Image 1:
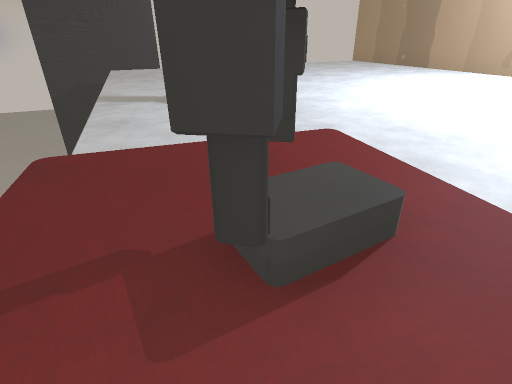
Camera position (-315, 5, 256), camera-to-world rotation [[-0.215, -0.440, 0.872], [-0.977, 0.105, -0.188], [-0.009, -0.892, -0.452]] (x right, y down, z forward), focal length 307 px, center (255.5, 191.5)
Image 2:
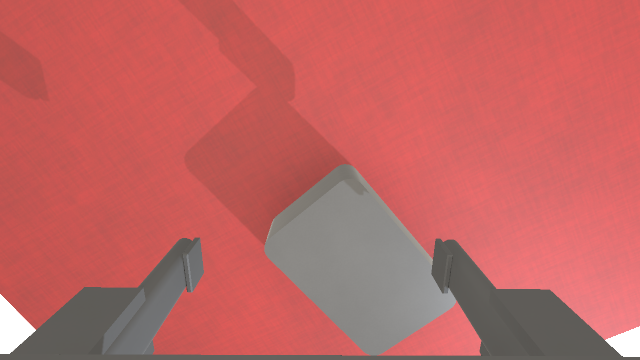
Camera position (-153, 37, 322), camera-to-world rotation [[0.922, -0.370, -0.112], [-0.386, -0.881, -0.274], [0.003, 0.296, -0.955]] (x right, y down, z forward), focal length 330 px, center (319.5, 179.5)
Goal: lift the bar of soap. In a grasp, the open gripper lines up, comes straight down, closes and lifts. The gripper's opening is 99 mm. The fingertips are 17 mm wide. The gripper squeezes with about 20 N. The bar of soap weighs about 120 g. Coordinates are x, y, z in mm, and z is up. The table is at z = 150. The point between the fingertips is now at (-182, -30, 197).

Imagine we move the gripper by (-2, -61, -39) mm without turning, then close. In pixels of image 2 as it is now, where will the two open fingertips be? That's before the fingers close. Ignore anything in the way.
(272, 306) and (438, 307)

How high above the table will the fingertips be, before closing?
8 mm

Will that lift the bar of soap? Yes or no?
No
